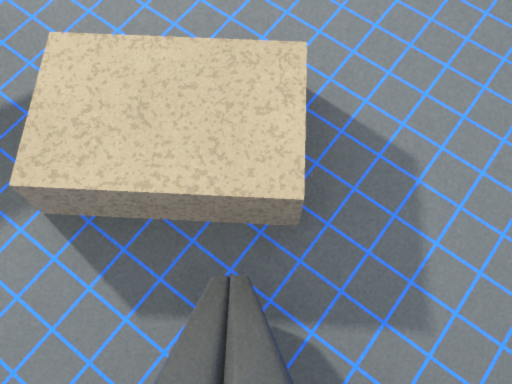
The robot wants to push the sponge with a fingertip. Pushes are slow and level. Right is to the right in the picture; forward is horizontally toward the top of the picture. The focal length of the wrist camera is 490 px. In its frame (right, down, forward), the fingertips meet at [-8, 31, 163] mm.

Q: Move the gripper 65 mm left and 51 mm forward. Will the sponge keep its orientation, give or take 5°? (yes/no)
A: no
